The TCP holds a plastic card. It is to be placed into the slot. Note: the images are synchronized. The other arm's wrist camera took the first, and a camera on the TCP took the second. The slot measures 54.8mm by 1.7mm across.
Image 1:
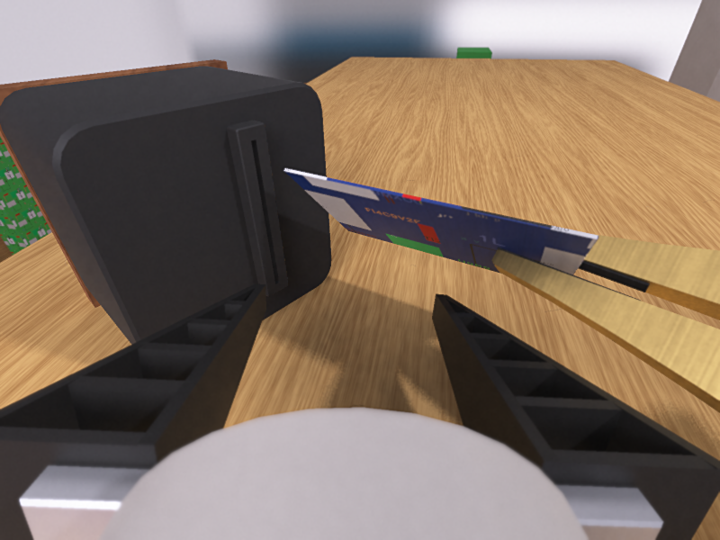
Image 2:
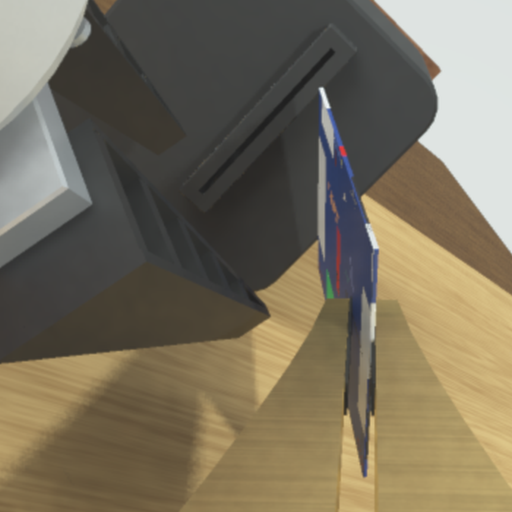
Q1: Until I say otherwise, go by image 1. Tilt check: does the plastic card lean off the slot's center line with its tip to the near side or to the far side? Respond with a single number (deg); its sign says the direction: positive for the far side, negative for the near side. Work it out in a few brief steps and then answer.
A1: If it were straight, the plastic card would be seen about 47° from end-on
It's seen about 58° from end-on
Its tail end leans 58 - 47 = 11° to the far side, so its tip points to the near side
So: -11
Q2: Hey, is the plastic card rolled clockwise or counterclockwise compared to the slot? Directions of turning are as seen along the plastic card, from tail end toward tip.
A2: Counterclockwise
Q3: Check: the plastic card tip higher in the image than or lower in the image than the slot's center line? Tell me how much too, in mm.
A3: Higher, 13.4 mm
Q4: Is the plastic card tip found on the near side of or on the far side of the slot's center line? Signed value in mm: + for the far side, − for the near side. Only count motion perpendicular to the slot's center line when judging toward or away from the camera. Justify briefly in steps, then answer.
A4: Image 1: tip at [321, 204], slot at [266, 220]
Image 2: tip at [320, 182], slot at [265, 123]
Let g be the gap along the axis, d the offset away from image 1's camera, and s the offset downward in image 1
s ≈ -13.4 mm
In image 1 it looks 14.7 mm out along the axis: 0.65 g + 0.76 d + 0.06 s = 14.7
In image 2 it looks 20.9 mm across the axis (right is positive): 0.62 d - 0.78 s = 20.9
Solving: g = 4.1 mm, d = 16.9 mm
So: 16.9
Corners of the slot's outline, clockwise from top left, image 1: [251, 142], [256, 141], [279, 281], [275, 283]
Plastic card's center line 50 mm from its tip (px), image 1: [451, 237]
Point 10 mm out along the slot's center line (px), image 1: [285, 229]
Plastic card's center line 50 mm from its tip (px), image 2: [344, 275]
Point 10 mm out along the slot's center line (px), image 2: [260, 131]
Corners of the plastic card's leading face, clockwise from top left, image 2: [319, 92], [322, 92], [320, 262], [317, 262]
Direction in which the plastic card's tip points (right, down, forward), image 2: [-0.17, -0.52, 0.84]
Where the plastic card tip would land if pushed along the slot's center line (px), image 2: [321, 178]
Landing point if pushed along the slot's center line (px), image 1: [313, 201]
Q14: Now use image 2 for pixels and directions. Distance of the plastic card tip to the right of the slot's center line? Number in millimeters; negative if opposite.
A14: 14.9
